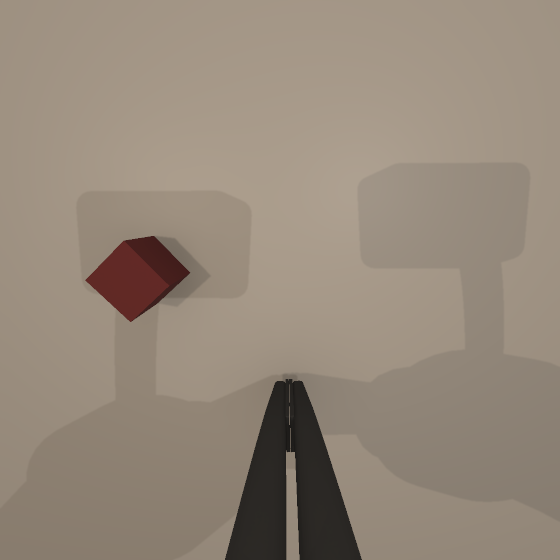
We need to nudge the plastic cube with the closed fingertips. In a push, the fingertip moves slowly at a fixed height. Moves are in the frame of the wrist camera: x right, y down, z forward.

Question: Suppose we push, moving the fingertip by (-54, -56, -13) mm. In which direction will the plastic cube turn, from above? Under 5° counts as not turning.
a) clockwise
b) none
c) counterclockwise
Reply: c

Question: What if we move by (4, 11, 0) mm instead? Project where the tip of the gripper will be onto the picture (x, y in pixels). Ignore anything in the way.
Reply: (298, 416)
